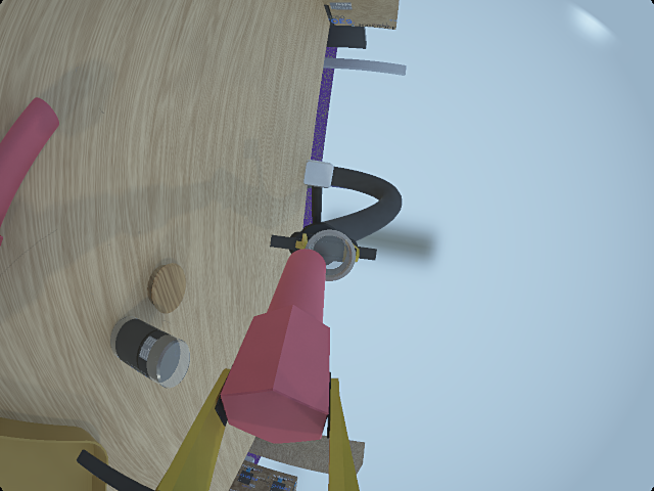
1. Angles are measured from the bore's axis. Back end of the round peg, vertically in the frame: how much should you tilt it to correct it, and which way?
18°, up
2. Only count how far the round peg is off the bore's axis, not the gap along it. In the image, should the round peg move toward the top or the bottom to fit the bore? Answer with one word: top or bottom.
top
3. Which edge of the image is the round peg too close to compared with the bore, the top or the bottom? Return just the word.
bottom
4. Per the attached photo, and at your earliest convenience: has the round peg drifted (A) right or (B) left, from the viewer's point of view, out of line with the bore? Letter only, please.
B
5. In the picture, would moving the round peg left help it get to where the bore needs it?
No
